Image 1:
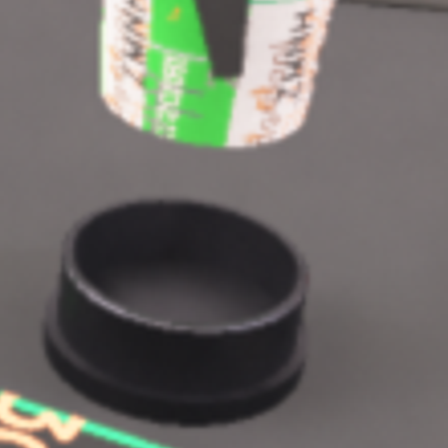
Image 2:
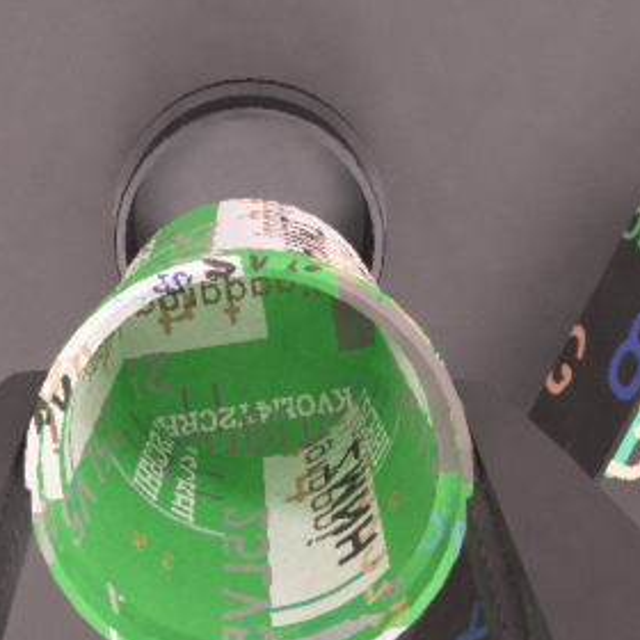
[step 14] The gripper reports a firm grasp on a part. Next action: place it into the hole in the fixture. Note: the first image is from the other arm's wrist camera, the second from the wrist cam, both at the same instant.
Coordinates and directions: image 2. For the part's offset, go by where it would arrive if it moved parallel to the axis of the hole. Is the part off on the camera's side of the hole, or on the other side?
the other side
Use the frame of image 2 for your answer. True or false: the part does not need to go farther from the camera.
True
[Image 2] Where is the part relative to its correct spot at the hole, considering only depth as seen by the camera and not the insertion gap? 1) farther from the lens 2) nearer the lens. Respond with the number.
1
